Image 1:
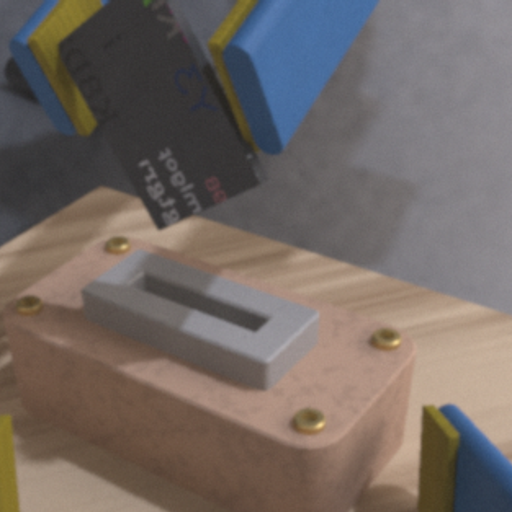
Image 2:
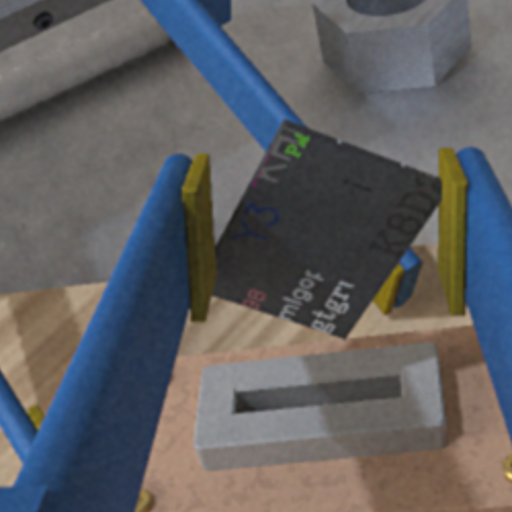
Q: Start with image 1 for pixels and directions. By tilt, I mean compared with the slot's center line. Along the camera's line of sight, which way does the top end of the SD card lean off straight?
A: Away from the camera
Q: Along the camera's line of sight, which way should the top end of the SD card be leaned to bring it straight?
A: Toward the camera
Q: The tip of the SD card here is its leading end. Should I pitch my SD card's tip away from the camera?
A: Yes.
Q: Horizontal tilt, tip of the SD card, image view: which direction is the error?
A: Right
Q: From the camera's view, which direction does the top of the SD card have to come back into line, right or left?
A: Right
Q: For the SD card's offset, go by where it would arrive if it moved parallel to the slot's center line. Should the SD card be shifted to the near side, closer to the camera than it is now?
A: No
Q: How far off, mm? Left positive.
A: -2.8 mm
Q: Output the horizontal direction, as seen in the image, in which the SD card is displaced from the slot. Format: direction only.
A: right
